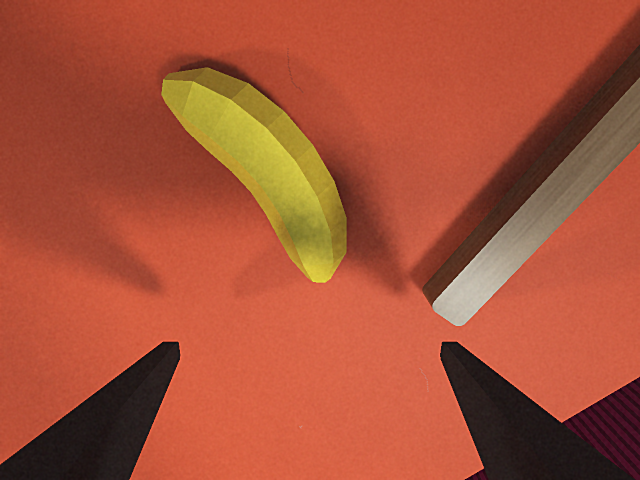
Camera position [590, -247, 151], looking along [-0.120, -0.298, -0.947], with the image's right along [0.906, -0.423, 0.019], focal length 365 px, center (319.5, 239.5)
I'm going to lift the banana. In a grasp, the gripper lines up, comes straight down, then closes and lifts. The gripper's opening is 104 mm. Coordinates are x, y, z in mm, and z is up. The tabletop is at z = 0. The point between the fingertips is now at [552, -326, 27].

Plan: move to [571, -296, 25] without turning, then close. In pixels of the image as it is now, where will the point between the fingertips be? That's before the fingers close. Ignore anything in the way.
[322, 264]

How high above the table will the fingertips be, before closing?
25 mm

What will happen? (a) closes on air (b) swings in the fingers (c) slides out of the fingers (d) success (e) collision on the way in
a
